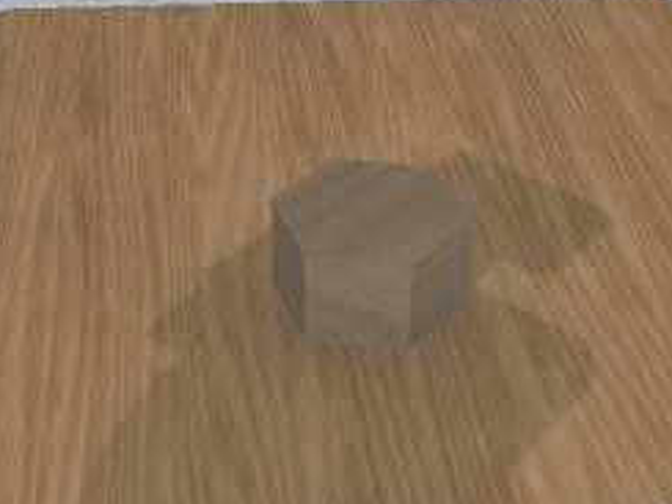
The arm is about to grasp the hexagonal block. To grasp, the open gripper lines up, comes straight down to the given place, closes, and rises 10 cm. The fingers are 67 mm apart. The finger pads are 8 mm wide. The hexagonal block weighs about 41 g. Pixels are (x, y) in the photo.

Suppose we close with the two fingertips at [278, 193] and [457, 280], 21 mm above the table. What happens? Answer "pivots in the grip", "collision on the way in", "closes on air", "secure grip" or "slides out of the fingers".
secure grip
